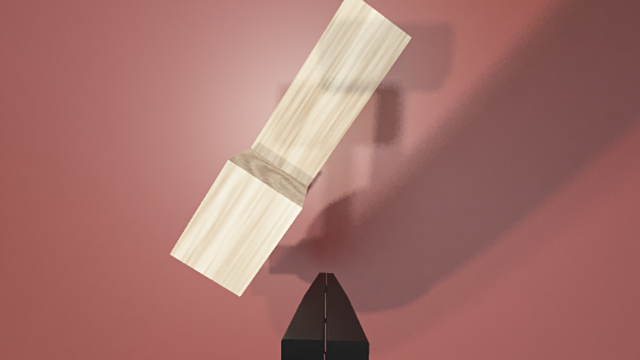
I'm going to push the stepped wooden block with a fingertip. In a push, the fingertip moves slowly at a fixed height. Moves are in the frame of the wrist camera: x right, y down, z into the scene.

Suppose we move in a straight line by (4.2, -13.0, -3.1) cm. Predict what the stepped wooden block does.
It slides along with almost no turn.

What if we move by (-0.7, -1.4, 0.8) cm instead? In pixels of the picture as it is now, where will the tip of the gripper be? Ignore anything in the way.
(313, 249)

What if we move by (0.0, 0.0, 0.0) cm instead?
(327, 280)
